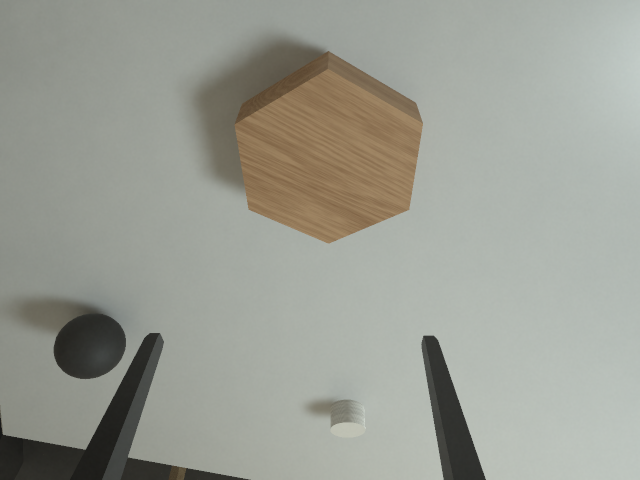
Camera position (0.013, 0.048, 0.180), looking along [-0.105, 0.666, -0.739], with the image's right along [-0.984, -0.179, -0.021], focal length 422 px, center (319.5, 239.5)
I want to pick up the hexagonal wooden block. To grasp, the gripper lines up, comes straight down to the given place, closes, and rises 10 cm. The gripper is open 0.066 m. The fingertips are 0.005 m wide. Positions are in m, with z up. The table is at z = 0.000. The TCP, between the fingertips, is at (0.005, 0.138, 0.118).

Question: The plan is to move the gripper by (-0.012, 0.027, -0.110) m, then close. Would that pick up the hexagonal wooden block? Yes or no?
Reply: No

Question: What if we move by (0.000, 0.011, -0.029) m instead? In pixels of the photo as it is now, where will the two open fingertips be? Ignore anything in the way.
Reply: (191, 281) and (395, 282)

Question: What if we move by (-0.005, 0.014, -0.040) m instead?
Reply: (214, 265) and (405, 266)

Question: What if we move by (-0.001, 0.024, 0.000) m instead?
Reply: (170, 383) and (396, 386)

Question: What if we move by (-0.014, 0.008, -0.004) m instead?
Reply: (221, 349) and (460, 351)

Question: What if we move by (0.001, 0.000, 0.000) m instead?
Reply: (157, 337) and (417, 339)

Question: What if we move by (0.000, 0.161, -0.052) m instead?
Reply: (206, 417) and (316, 418)

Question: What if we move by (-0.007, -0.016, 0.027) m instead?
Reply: (149, 413) and (510, 418)

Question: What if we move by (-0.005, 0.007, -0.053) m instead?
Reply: (221, 226) and (405, 227)
